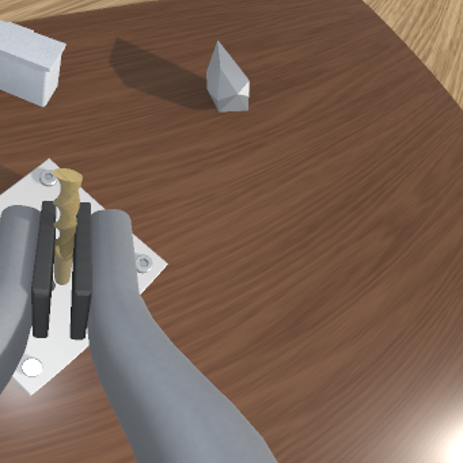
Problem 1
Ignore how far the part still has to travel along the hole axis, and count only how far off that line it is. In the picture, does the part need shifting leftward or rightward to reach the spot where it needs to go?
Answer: It needs shifting leftward.
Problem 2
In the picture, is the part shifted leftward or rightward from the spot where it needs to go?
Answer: It's shifted rightward.
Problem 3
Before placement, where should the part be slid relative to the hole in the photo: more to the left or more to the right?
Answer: It should be slid more to the left.
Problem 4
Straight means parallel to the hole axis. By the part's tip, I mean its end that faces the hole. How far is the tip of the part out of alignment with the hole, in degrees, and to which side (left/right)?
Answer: 5 degrees, right
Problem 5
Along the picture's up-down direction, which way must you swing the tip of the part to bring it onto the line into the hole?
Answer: Downward
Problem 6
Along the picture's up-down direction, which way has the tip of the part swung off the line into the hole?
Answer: Upward
